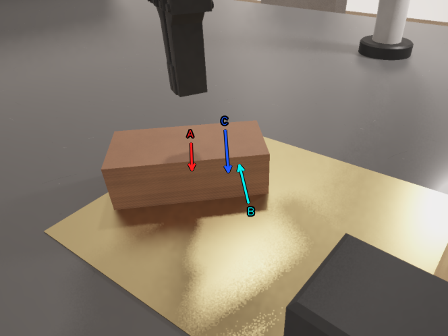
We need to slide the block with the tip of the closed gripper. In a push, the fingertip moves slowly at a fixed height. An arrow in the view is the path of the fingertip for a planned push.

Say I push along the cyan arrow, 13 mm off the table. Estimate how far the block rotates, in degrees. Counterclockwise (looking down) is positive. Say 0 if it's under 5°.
28
